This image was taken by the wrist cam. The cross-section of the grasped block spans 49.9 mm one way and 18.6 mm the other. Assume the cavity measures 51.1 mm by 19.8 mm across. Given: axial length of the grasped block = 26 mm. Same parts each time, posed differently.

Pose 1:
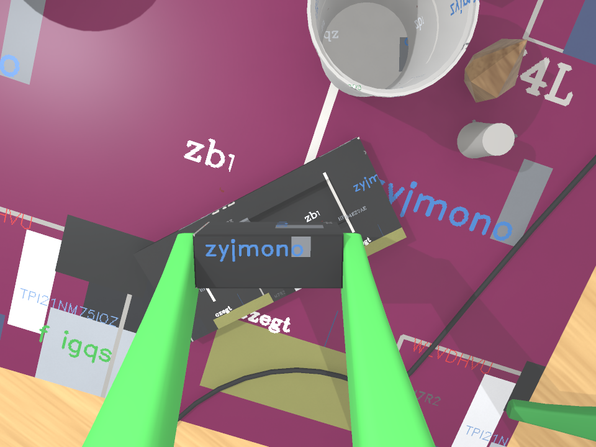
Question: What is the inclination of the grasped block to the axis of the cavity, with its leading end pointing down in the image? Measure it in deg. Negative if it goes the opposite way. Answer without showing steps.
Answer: 0

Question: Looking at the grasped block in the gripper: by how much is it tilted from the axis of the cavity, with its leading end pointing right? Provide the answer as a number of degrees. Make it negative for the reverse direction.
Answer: -1

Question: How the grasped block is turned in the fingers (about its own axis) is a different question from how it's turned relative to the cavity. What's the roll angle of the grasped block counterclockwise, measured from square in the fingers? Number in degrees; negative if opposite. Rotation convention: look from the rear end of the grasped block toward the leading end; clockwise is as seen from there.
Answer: 0
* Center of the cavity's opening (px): (288, 227)

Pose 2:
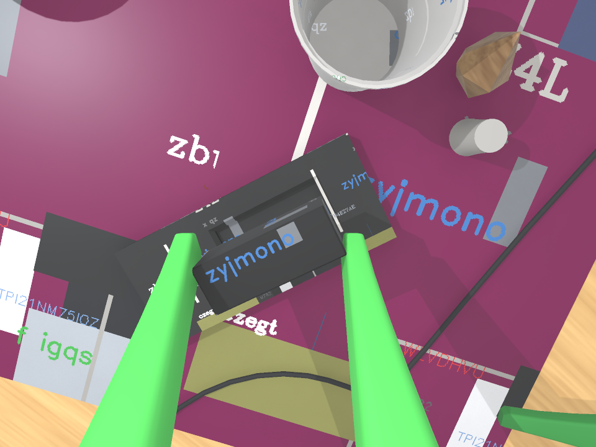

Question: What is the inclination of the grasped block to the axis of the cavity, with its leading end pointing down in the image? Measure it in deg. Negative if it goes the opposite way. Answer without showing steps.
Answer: -1

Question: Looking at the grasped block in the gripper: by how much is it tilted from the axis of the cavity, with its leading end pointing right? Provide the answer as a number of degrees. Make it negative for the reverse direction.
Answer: 1

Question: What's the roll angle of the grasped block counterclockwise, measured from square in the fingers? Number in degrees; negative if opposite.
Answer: 26
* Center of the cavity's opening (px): (274, 226)
